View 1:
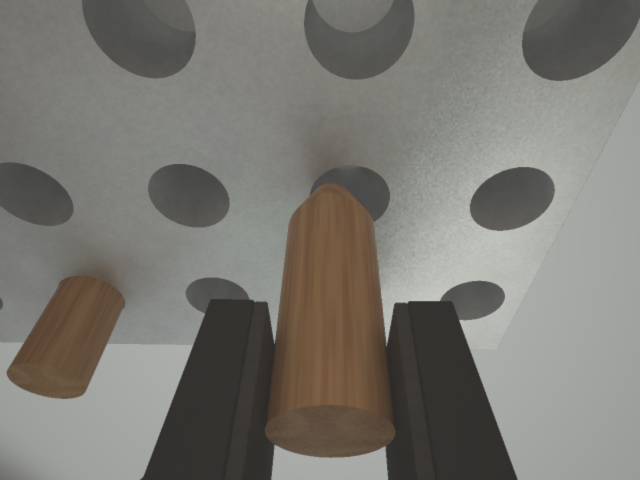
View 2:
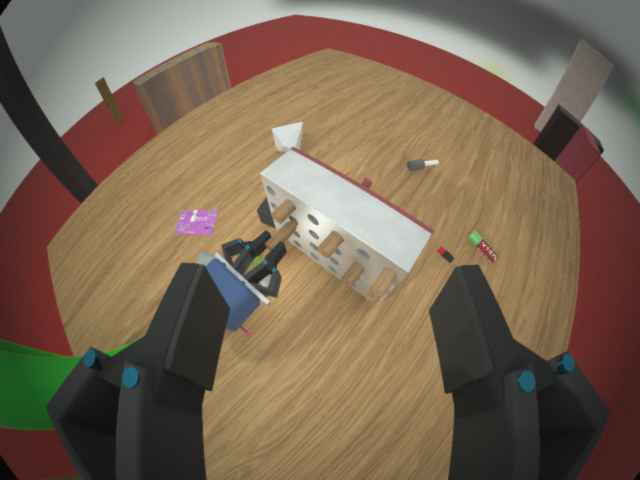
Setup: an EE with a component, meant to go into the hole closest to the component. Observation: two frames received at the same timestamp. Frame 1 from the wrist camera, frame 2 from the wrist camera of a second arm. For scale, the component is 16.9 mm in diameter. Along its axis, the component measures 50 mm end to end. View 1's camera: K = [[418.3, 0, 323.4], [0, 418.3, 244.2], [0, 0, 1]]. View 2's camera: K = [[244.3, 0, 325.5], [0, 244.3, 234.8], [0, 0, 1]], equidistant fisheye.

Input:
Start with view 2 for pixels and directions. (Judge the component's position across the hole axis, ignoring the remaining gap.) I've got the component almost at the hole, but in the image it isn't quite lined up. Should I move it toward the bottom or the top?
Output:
top
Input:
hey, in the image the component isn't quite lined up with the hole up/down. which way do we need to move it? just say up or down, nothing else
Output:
up
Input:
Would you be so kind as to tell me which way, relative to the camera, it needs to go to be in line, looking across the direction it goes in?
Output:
Away from the camera
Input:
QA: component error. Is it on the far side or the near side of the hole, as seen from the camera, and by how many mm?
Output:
Near side, 1.5 mm
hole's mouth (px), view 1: (349, 199)
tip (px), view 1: (331, 198)
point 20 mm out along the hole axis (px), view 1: (352, 267)
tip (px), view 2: (295, 222)
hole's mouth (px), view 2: (293, 220)
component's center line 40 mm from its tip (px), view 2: (274, 243)
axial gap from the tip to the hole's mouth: 0.1 mm
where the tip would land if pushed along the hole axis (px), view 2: (295, 221)
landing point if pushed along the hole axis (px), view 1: (331, 198)
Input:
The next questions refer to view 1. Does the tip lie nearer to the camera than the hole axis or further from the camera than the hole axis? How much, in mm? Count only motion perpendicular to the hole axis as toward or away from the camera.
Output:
nearer, 0.5 mm
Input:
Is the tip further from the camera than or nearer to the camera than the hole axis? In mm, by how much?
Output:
nearer, 0.5 mm
